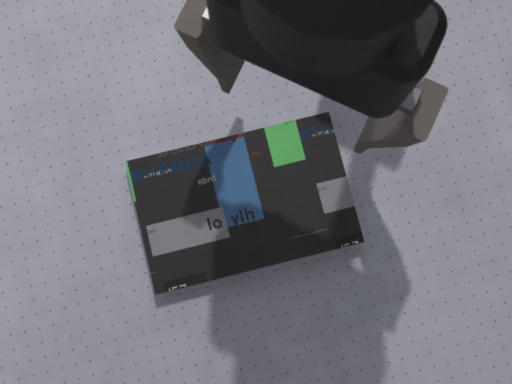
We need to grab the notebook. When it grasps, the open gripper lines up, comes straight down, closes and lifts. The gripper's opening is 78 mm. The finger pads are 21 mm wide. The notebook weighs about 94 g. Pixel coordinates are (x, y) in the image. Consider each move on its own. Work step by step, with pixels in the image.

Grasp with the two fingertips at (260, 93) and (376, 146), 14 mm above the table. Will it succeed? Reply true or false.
Way in: clear.
Between the pads: nothing. They close 3 mm short of it.
Answer: false

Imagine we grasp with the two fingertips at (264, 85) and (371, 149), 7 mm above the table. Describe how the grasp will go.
Way in: clear.
The fingers overlap it by 5 mm from their tips.
They meet a corner or a slope.
That's too steep for friction to hold.
Answer: It slips out as the fingers close.
